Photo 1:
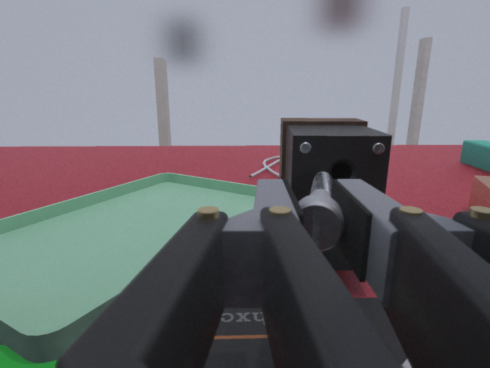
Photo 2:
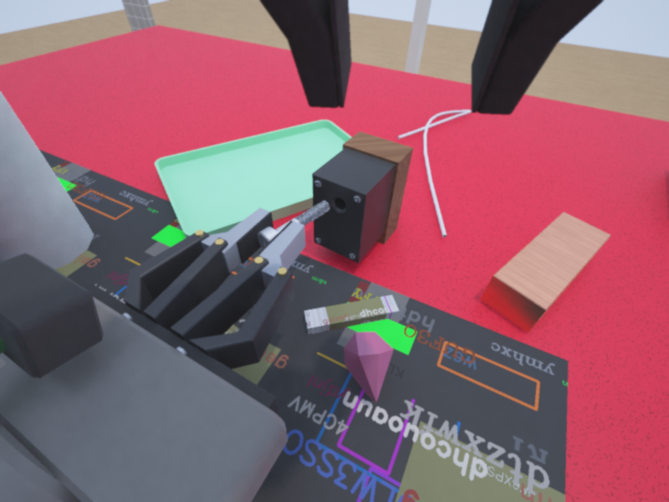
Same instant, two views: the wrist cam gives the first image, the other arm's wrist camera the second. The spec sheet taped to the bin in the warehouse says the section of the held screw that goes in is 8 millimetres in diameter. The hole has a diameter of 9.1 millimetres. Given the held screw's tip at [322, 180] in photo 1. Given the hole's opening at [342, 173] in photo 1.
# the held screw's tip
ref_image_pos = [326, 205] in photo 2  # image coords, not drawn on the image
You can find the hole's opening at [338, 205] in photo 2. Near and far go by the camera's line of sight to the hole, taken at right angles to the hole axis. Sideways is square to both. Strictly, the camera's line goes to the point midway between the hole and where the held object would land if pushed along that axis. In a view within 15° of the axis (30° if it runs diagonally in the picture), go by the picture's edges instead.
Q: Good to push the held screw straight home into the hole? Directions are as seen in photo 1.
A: No. Tilt the held screw's tail end 11 degrees to the right, pivoting on its tip. Move the held screw 8.6 mm to the right and 2.7 mm toward the top of the picture. Then push it straight in.
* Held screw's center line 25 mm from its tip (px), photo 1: [320, 197]
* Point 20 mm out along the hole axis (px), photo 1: [354, 185]
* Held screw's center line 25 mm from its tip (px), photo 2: [299, 222]
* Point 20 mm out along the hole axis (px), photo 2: [322, 220]
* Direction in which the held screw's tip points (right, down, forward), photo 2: [0.69, -0.51, 0.51]
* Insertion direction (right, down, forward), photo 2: [0.54, -0.59, 0.60]
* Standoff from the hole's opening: 2.5 mm
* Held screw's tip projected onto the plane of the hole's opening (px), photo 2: [328, 203]
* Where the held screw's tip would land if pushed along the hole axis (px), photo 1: [321, 178]

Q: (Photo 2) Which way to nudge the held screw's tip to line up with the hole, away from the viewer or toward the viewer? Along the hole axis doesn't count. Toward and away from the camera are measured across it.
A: Toward

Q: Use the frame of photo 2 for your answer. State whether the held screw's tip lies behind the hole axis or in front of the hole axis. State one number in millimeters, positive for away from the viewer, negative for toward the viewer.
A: 7.1
